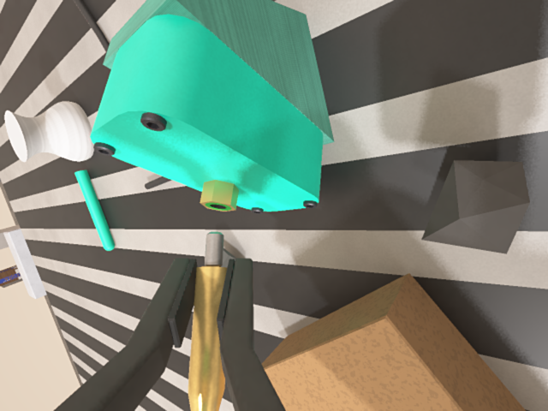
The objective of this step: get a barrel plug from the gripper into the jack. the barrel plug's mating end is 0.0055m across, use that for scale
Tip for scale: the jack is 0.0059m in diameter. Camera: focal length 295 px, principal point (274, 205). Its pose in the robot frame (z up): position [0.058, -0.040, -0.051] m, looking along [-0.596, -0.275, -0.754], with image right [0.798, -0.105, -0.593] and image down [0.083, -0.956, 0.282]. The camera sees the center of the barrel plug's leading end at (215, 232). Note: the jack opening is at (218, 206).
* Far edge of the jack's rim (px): (217, 208)
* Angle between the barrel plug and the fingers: 45 deg
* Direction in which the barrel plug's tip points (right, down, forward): [0.00, -0.96, 0.28]
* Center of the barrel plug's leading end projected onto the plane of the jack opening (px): (220, 200)
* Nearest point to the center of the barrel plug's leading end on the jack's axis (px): (213, 236)
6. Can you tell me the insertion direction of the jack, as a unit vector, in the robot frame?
[-0.16, 0.82, -0.55]
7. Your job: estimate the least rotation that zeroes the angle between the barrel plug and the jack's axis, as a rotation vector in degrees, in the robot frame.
[-3, -3, -4]
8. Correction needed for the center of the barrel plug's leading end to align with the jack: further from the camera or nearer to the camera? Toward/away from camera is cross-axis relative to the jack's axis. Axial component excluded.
Further
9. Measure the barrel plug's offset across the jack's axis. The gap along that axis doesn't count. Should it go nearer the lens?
No
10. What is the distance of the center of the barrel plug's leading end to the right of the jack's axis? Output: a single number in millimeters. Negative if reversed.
0.5
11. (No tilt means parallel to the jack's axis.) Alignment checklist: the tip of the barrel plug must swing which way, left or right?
right
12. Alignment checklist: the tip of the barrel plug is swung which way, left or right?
left
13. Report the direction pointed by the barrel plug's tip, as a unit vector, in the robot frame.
[-0.25, 0.84, -0.48]
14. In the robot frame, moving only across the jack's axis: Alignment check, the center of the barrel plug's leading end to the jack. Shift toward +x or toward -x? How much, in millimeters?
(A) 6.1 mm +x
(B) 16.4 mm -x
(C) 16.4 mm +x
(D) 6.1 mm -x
D
